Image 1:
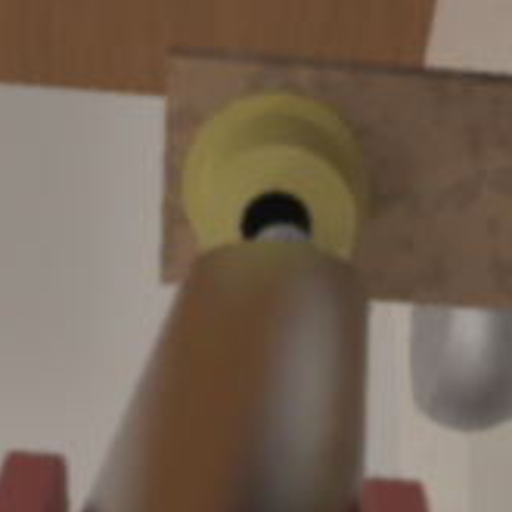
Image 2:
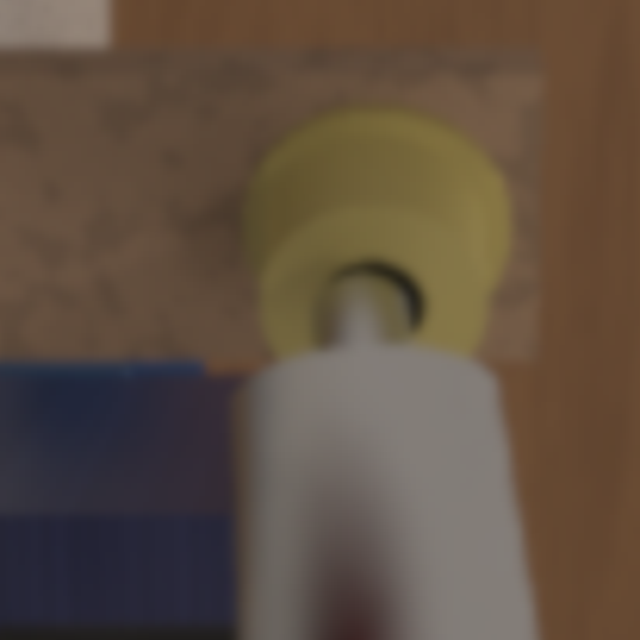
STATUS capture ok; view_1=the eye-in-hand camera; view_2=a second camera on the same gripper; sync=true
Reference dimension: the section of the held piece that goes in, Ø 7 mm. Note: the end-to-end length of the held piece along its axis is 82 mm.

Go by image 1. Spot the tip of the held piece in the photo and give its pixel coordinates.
(283, 258)

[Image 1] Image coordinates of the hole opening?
(276, 226)

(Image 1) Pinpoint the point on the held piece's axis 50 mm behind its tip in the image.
(235, 470)

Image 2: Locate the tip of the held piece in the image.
(359, 311)

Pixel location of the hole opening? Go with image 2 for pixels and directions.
(373, 306)

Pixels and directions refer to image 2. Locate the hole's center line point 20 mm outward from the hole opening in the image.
(366, 472)

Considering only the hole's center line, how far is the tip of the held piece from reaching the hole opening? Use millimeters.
3.7 mm

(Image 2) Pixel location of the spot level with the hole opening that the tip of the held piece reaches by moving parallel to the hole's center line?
(360, 284)

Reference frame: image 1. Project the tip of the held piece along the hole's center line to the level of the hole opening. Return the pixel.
(282, 244)

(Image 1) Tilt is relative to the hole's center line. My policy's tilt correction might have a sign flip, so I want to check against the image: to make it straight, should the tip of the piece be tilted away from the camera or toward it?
The tip should be tilted toward the camera.

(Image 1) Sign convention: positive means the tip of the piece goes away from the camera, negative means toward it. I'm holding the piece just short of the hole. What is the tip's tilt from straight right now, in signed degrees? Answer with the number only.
6

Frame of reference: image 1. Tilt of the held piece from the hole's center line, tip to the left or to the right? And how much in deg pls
Right, 4°

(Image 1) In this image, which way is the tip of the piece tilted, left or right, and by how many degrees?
Right, 4 degrees

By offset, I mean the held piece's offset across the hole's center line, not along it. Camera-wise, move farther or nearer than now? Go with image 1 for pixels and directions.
Nearer

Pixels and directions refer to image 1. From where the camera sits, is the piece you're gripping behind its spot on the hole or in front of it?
Behind
